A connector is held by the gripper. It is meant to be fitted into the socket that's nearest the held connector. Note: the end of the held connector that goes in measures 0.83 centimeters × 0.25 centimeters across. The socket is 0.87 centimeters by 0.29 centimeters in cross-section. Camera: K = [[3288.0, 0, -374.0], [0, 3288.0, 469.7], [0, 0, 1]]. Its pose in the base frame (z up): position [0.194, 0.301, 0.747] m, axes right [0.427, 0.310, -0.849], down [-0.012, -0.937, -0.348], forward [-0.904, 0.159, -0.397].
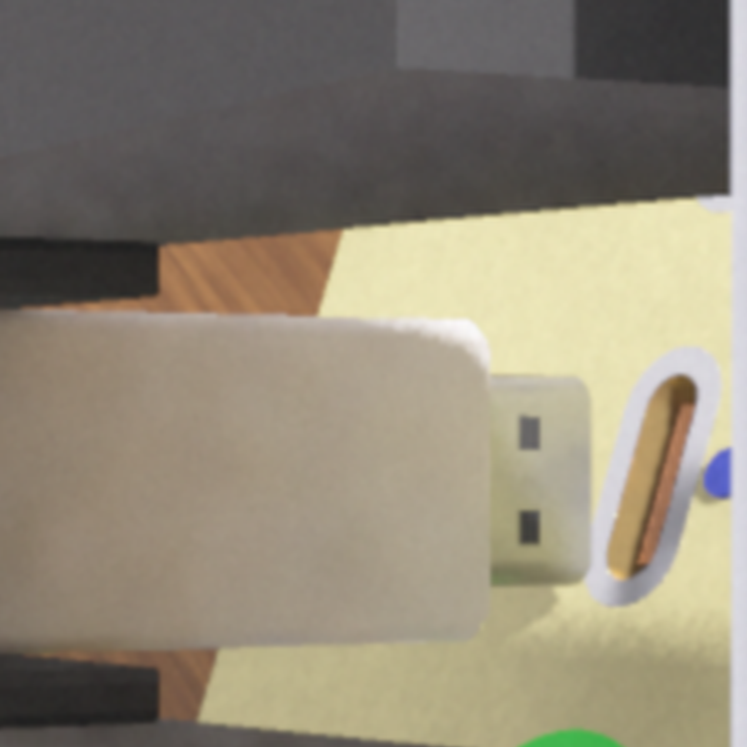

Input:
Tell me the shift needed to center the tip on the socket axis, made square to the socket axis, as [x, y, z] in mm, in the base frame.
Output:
[1.2, 1.1, 0.0]
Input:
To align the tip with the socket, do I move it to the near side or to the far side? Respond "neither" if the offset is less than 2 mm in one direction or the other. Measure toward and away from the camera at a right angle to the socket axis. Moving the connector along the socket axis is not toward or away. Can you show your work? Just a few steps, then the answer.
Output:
Tip at [575, 480], socket at [652, 476]
Gap along the axis ≈ 2.6 mm
Pushed straight in, it lands at [624, 503]
Its miss has a component of 12.5 px to the far side
Scale that way ≈ 16.59 px/mm
Offset = 12.5 / 16.59 = 0.8 mm
Final answer: neither
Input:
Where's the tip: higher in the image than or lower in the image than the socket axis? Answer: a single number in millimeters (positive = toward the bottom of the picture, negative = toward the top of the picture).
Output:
+1.4
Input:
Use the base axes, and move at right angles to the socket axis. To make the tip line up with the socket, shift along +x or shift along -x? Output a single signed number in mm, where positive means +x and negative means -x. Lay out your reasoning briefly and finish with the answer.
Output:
Move toward the bottom of the picture ≈ -1.4 mm, along [-0.31, -0.95, 0.00]
Move to the far side ≈ -0.8 mm, along [-0.95, 0.31, 0.00]
x: -1.4 × -0.31 + -0.8 × -0.95 = 1.2 mm
Final answer: +1.2
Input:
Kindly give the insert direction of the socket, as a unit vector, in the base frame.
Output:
[0.00, 0.00, -1.00]
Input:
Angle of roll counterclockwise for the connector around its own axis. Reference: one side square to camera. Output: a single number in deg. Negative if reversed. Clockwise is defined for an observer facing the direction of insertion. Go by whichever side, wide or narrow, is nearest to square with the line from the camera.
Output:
0
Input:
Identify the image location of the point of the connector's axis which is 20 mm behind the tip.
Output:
[145, 481]
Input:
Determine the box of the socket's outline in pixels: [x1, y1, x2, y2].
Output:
[607, 374, 698, 578]
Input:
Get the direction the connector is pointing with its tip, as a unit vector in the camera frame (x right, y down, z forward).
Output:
[0.91, 0.00, 0.42]
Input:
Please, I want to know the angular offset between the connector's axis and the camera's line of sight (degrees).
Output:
49°
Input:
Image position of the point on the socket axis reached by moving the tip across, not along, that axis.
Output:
[603, 452]
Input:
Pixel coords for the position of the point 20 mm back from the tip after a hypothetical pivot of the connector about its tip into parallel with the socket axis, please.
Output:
[176, 292]
